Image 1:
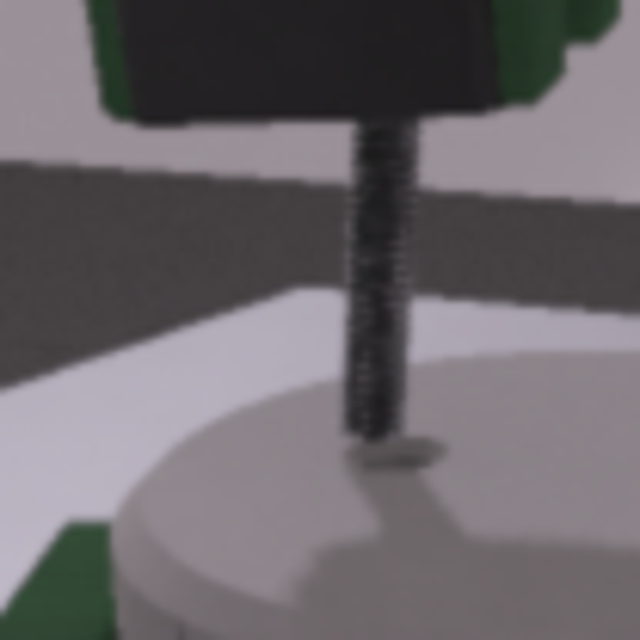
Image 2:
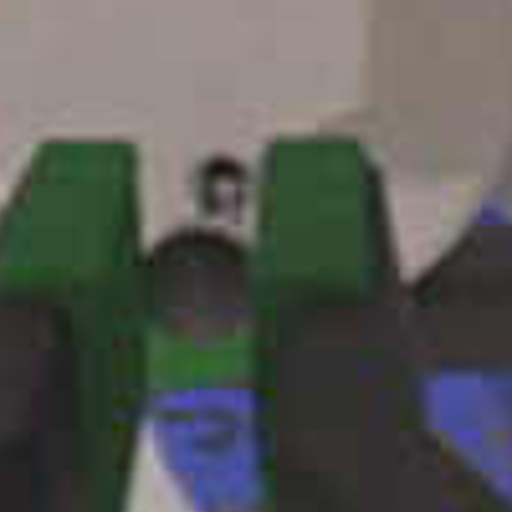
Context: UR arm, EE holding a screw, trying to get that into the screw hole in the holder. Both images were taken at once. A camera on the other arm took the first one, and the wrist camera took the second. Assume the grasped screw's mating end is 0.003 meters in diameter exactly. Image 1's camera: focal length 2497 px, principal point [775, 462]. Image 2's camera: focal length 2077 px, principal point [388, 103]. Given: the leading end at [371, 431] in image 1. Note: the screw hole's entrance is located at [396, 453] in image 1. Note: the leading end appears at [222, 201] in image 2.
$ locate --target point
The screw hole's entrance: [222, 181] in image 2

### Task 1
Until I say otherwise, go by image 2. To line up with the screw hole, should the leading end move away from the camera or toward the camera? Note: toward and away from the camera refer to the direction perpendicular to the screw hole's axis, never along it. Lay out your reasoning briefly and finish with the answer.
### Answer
Image 2: leading end at [222, 201], screw hole at [222, 181]
Image 1: leading end at [371, 431], screw hole at [396, 453]
Let g be the gap along the axis, d the offset away from image 2's camera, and s the offset to the right in image 2
s ≈ 0.3 mm
In image 2 it looks 1.3 mm out along the axis: 0.34 g + 0.94 d = 1.3
In image 1 it looks 1.0 mm out along the axis: 0.94 g + 0.15 d - 0.29 s = 1.0
Solving: g = 1.0 mm, d = 1.0 mm
Final answer: toward

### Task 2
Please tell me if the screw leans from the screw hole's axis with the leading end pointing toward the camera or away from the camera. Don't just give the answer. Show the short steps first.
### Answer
Leading end at [222, 201]
10 mm back along its center line: [211, 241]
If it were straight, that would be at [212, 258]
The difference has a component of 16.0 px toward the camera
At about 15.46 px/mm, that's 16.0 / 15.46 = 1.0 mm
Its rear end leans asin(1.0 / 10) = 6° that way, so its leading end points away from the camera
Final answer: away
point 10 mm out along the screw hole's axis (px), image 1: [384, 227]
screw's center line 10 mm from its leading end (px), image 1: [383, 206]
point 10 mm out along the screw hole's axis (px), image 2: [212, 236]
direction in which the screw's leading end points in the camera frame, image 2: [-0.01, -0.19, 0.98]
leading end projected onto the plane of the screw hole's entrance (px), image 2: [223, 196]
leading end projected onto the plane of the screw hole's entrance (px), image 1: [372, 453]
